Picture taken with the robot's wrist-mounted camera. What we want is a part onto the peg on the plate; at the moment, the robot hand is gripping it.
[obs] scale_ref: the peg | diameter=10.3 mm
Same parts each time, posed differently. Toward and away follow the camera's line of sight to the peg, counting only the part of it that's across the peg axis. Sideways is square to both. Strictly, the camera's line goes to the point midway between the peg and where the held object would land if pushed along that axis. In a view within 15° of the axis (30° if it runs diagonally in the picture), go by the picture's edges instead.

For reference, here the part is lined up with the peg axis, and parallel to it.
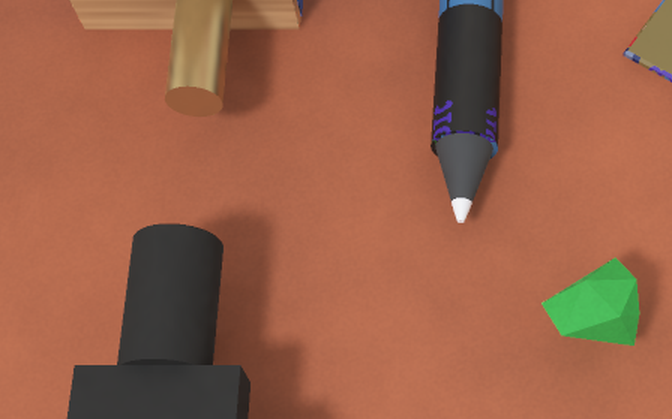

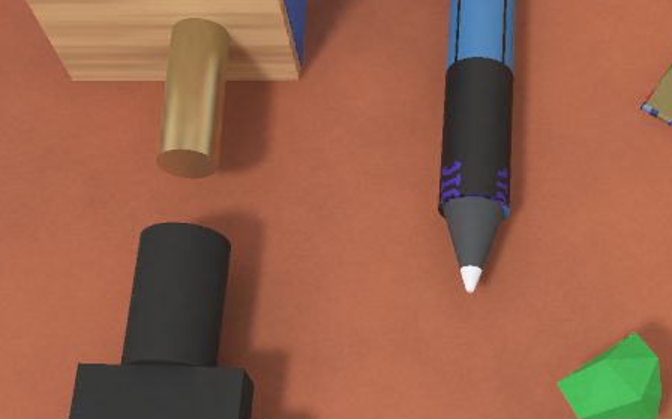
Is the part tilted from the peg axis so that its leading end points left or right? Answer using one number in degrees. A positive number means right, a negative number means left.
2
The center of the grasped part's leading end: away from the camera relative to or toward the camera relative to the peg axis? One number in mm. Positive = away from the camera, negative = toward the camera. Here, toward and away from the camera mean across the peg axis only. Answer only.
5.0
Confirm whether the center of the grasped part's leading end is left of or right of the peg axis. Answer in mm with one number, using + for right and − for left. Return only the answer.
1.2
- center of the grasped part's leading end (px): [186, 240]

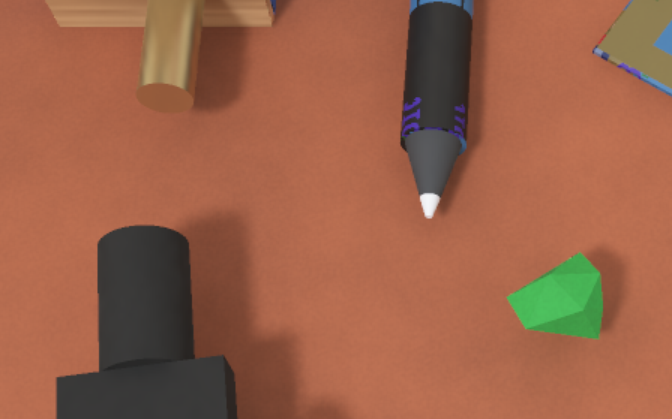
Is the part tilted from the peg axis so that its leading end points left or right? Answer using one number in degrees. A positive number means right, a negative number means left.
-7
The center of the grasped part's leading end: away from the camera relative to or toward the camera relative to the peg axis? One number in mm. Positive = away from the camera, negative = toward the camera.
-1.6
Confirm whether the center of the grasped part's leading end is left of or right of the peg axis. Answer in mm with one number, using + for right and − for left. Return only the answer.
-0.7
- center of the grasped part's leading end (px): [143, 244]

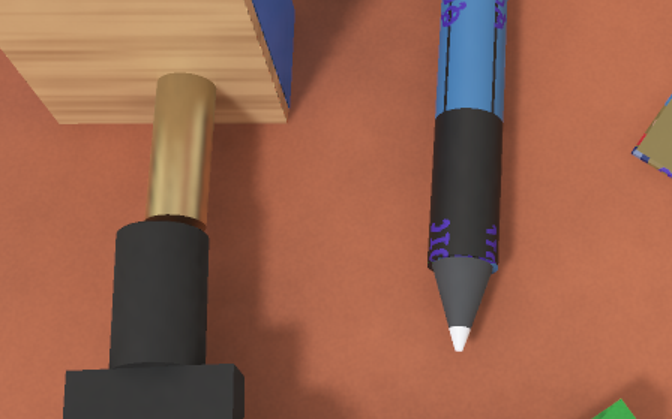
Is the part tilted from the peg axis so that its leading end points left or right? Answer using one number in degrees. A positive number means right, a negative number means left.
-2
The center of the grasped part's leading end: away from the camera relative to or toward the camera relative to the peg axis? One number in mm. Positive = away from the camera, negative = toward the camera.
-0.9
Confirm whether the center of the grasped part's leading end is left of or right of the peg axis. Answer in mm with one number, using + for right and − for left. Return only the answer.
-1.9
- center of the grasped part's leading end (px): [163, 236]

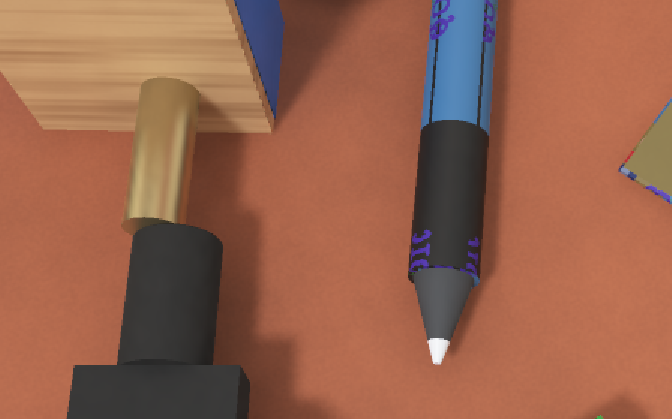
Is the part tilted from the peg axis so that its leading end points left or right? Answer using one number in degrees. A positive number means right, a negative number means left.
-1
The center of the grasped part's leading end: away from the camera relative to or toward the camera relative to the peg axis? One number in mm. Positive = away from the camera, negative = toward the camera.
2.9
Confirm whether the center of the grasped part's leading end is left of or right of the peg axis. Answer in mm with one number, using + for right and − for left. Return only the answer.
4.4
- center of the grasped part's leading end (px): [178, 242]

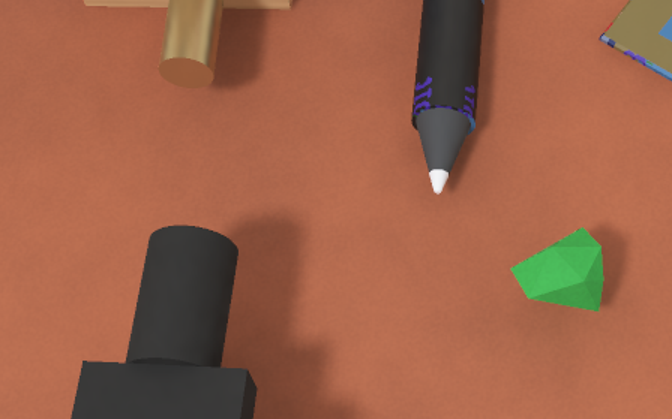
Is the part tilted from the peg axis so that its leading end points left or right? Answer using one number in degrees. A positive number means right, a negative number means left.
2
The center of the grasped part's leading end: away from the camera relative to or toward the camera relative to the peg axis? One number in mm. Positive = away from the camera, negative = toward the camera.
-7.4
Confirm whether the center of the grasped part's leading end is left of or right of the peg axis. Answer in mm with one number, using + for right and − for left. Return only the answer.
5.5
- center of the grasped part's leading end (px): [194, 245]

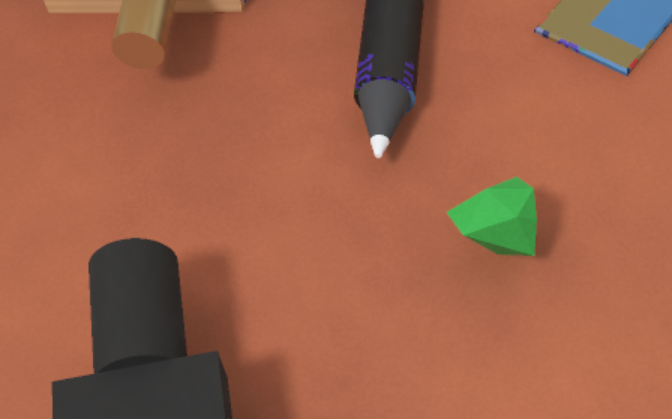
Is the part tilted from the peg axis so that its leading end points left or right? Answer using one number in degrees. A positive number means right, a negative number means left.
-11
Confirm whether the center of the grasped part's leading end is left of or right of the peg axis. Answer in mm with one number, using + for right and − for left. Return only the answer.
6.8
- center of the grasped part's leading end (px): [133, 263]

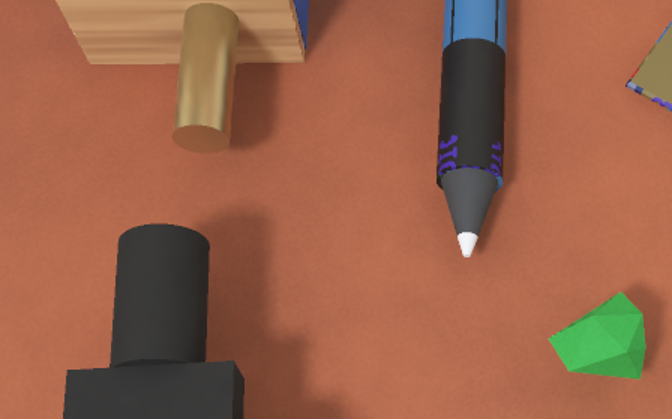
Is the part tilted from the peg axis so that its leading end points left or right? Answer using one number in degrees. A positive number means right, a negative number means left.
-3
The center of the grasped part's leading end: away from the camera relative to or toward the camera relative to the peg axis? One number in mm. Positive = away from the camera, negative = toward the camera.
-2.8
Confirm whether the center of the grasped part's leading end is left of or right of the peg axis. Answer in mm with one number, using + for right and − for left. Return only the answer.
-4.5
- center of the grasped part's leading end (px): [164, 242]
